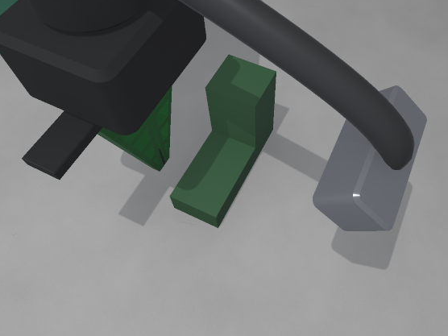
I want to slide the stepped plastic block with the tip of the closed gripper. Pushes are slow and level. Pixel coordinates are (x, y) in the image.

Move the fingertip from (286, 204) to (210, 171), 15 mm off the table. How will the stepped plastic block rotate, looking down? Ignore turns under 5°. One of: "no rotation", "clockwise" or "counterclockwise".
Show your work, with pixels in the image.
In the image, it goes mostly left.
The center of mass is at (233, 133). Projected to the push's height, it's at (233, 140).
The push's line passes below the center of mass.
Pushing left, below the center of mass, turns it clockwise.
Answer: clockwise
